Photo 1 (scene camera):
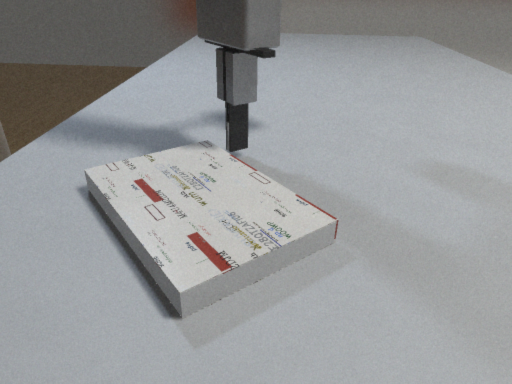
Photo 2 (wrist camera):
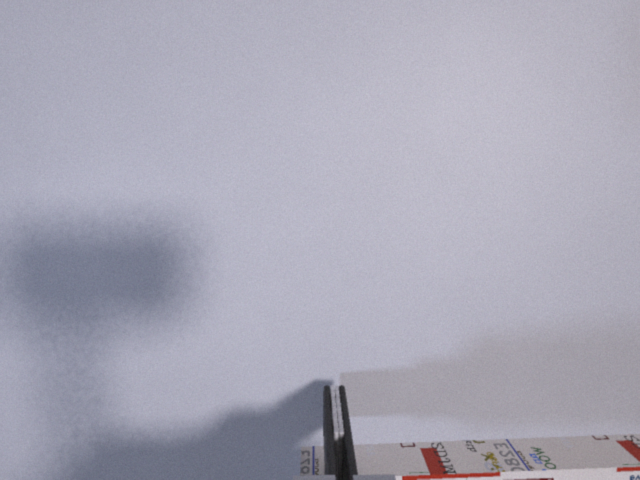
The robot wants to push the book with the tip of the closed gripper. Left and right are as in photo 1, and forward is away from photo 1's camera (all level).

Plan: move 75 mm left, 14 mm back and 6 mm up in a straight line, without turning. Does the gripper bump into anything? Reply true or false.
true
